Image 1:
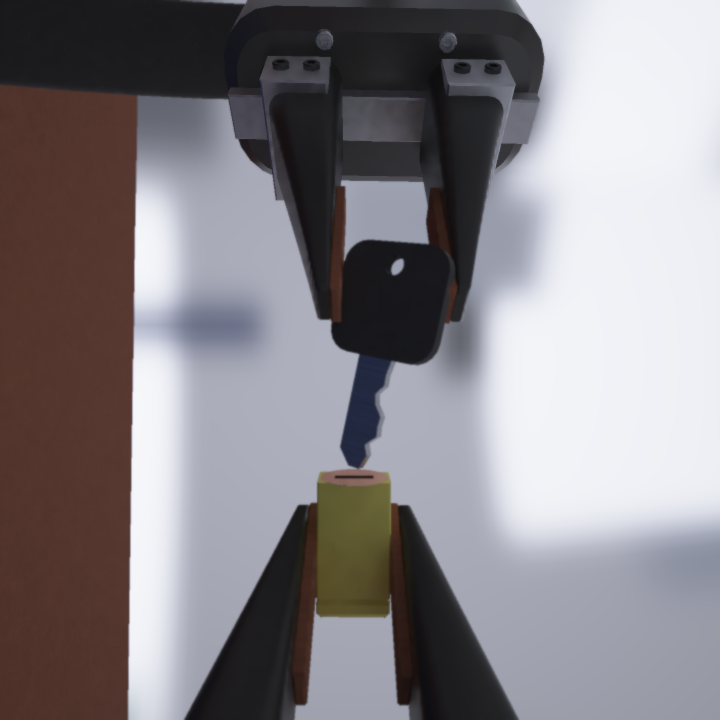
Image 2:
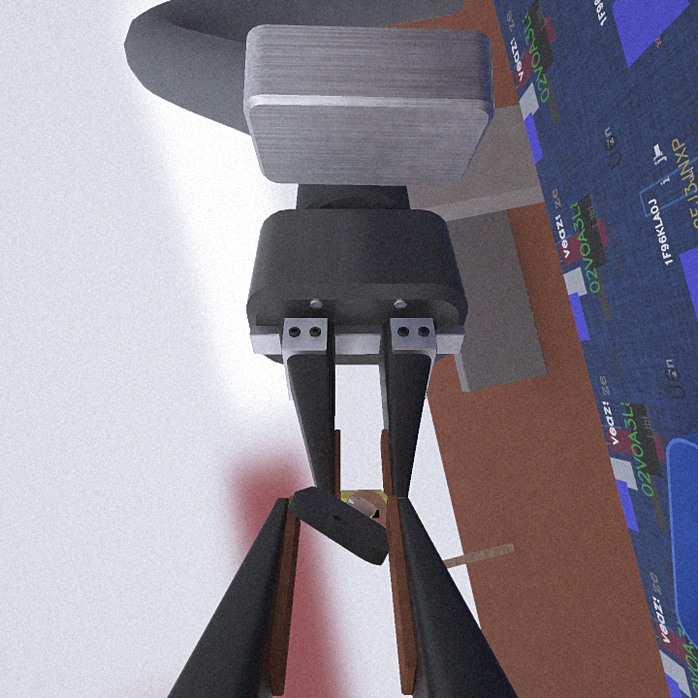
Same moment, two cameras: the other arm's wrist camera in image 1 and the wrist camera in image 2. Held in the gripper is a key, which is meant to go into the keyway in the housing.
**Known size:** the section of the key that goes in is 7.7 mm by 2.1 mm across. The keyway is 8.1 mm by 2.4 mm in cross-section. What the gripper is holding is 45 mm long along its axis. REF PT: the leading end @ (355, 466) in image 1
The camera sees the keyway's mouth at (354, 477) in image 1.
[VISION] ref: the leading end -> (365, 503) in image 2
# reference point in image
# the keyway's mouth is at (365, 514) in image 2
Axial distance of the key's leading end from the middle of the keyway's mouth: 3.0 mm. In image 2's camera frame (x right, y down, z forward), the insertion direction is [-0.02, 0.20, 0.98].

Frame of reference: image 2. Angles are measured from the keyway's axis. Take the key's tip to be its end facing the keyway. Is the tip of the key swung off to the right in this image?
Yes.

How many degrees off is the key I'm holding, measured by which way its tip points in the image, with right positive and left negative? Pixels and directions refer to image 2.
11°

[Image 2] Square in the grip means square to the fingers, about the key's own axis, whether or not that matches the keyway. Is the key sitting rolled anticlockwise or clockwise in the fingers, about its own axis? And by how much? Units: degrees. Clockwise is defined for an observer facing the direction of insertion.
29° clockwise

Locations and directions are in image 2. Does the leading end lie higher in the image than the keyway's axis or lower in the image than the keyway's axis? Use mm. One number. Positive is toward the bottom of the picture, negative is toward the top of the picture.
-3.4

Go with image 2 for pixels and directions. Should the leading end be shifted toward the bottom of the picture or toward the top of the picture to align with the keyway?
down

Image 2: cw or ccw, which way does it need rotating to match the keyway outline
ccw

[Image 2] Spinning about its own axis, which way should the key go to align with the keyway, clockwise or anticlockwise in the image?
It should go anticlockwise.
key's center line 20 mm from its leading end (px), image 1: (376, 368)
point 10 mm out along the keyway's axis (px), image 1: (354, 429)
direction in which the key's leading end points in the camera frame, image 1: [-0.20, 0.98, 0.02]
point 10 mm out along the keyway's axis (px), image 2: (367, 519)
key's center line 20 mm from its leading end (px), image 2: (353, 513)
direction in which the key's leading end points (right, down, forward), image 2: [0.18, 0.19, 0.96]
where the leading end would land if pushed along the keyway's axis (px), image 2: (364, 502)
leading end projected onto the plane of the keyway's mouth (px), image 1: (355, 481)
